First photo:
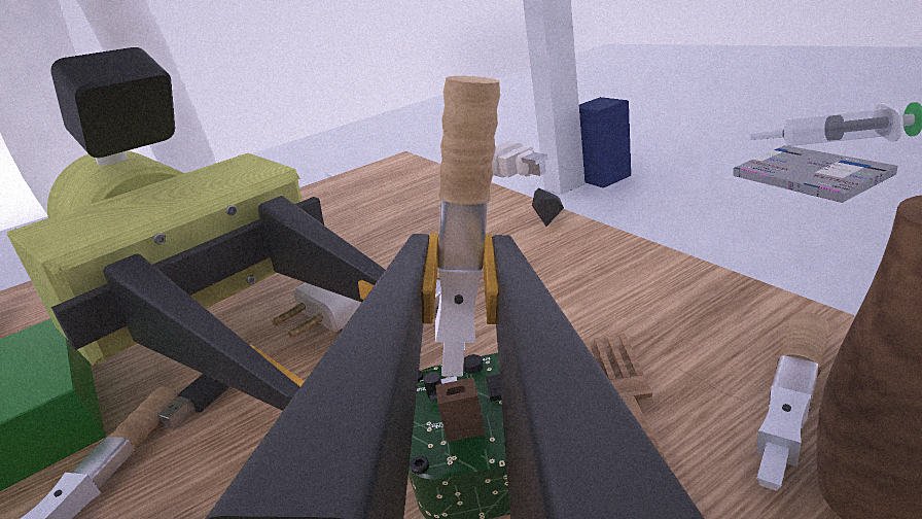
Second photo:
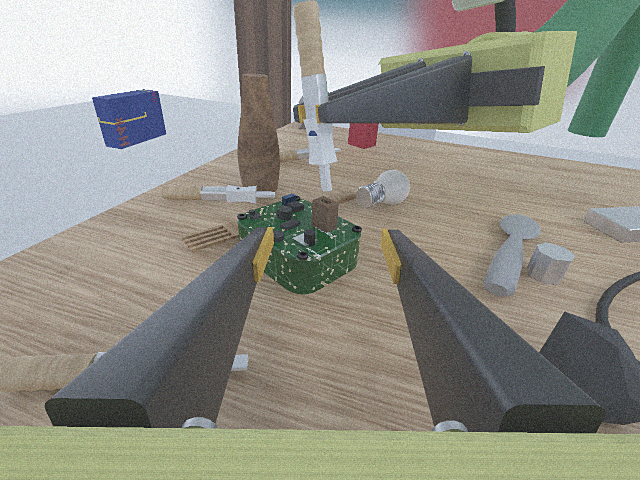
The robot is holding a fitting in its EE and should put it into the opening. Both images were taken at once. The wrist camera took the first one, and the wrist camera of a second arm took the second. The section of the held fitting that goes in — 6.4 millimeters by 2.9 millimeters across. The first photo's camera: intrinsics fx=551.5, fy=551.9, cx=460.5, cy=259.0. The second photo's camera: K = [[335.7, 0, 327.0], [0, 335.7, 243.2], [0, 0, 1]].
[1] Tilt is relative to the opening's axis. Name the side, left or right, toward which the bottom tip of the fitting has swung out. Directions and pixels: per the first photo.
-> left

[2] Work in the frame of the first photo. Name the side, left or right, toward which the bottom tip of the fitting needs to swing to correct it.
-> right

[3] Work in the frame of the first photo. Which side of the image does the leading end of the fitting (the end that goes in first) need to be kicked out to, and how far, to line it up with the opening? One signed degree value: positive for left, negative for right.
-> -14°
